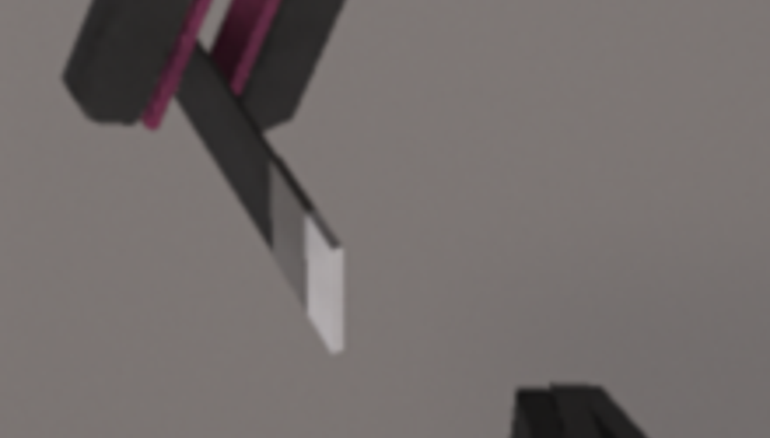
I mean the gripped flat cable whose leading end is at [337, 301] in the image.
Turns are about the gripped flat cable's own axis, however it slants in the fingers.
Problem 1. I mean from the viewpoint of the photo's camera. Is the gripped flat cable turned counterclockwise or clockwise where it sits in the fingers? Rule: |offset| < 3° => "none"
counterclockwise

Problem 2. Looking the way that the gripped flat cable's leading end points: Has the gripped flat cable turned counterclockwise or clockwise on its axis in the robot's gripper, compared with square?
clockwise

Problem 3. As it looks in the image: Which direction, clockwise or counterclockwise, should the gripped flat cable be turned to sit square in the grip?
clockwise

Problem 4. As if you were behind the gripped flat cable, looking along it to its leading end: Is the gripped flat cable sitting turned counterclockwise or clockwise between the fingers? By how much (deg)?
27° clockwise
